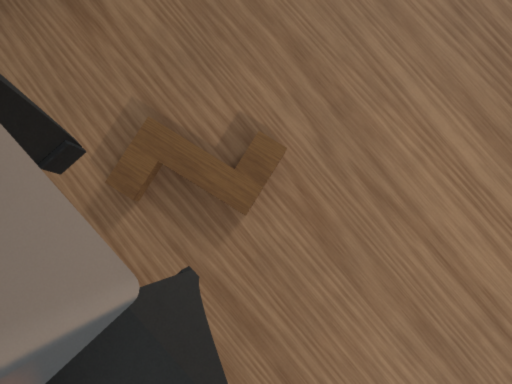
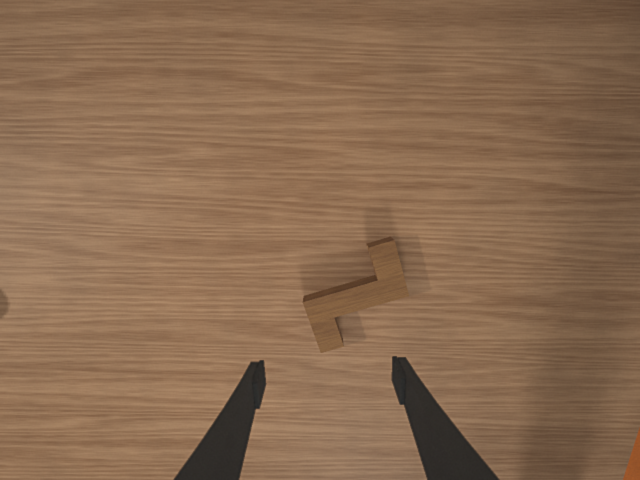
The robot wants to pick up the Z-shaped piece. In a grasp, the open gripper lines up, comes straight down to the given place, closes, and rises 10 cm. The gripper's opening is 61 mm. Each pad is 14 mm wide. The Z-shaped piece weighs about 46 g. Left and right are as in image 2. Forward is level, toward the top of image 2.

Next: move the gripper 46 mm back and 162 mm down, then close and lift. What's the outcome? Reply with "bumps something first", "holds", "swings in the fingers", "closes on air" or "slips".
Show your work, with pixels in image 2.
Open fingertips: (296, 306) and (353, 305)
Their height above the table: 8 mm
Way in: a finger hits the Z-shaped piece at (354, 311).
Answer: bumps something first
